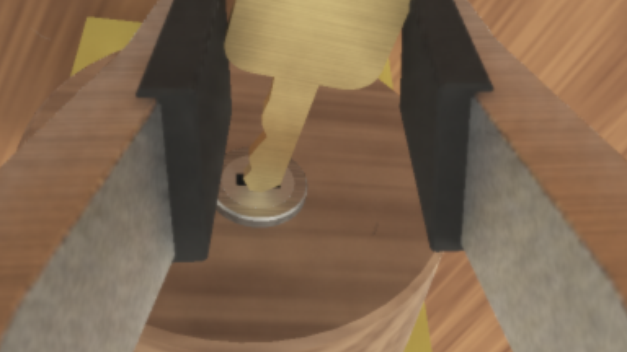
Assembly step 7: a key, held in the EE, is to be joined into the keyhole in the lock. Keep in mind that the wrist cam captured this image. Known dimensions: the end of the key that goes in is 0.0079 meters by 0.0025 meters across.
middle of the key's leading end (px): (256, 186)
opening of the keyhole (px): (258, 180)
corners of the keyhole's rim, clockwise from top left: (236, 173), (280, 176), (280, 188), (235, 185)
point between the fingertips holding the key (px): (316, 47)
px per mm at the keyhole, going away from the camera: 3.8
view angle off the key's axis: 40.5°
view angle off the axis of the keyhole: 43.0°
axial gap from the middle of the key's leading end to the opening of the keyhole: 0.3 mm
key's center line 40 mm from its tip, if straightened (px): (285, 19)
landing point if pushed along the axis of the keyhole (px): (256, 187)
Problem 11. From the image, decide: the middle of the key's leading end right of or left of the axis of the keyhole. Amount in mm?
left, 0.2 mm
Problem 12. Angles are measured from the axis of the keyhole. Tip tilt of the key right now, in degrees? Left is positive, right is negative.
+6.5°
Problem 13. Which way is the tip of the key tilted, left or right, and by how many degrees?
Left, 6.5 degrees
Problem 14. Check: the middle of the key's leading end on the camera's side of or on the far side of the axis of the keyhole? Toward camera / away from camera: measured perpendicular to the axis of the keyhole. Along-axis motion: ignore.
camera's side
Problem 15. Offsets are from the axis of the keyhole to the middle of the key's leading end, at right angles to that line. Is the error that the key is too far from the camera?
No
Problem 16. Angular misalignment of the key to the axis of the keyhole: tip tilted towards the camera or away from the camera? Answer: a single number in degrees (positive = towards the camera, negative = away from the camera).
-2.6
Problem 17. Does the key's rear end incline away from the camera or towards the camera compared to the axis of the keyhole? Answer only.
towards
